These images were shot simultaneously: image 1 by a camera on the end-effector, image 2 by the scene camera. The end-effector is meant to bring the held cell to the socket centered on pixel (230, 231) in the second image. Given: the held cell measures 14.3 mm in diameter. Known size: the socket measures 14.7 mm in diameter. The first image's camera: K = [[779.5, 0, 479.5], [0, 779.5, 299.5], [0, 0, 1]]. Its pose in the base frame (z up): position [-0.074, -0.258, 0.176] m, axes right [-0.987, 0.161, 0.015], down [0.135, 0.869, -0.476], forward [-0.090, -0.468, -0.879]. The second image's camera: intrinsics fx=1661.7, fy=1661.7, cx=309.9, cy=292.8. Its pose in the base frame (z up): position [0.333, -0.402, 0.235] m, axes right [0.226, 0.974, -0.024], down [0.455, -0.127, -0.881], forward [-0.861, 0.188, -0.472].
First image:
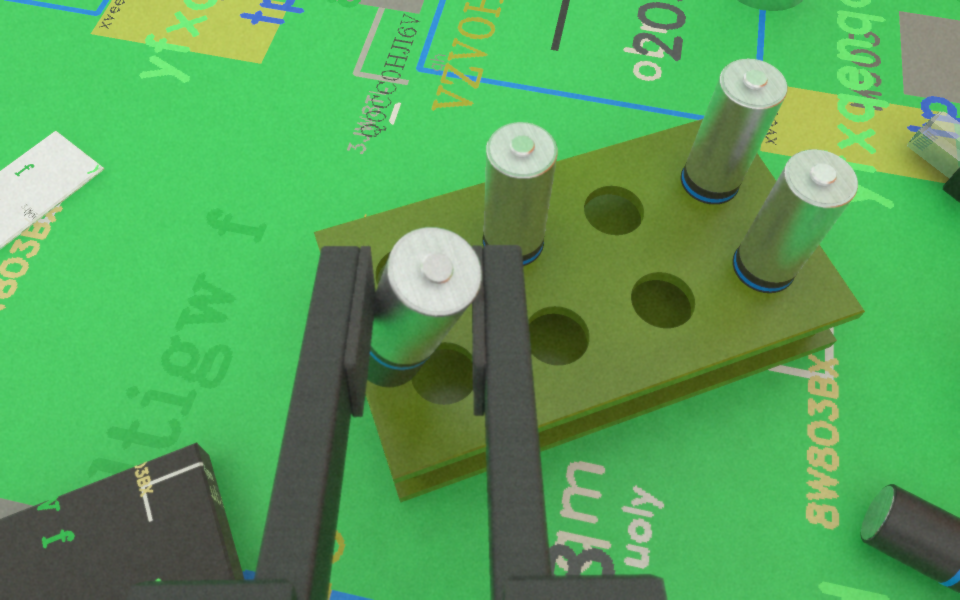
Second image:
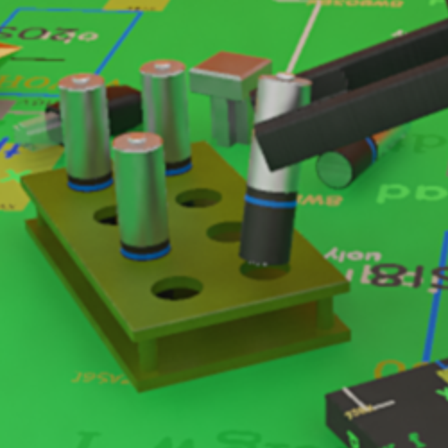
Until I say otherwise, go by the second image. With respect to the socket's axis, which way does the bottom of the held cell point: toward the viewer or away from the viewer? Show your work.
If it were straight, the held cell would be seen about 63° from end-on
It's seen about 77° from end-on
Its upper end leans 77 - 63 = 14° away from the viewer, so its bottom points toward the viewer
=> toward

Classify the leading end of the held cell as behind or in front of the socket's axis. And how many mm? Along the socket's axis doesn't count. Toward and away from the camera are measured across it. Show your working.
The second image: bottom at [264, 259], socket at [230, 231]
The first image: bottom at [388, 354], socket at [556, 335]
Let g be the gap along the axis, d the offset away from the second image's camera, and s the offset to the right in the second image
s ≈ 9.2 mm
In the second image it looks -8.1 mm out along the axis: 0.9 g + 0.44 d = -8.1
In the first image it looks -33.0 mm across the axis (right is positive): 0.97 d + 0.24 s = -33.0
Solving: g = 8.7 mm, d = -36.3 mm
=> in front, 36.3 mm

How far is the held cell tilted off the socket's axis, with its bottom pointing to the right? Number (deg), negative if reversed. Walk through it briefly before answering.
Bottom at [264, 259]
50 mm back along its center line: [285, 78]
If it were straight, that would be at [257, 88]
The difference has a component of 30.0 px to the right
At about 3.78 px/mm, that's 30.0 / 3.78 = 7.9 mm
Its upper end leans asin(7.9 / 50) = 9° that way, so its bottom points to the left
=> -9
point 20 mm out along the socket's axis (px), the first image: [566, 291]
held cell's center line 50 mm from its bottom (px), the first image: [435, 270]
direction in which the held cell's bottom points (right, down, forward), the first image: [-0.25, 0.31, 0.92]
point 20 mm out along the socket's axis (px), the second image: [227, 169]
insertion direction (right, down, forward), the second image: [0.02, 0.88, 0.47]
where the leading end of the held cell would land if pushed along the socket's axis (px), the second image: [265, 287]
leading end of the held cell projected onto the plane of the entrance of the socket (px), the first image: [391, 370]
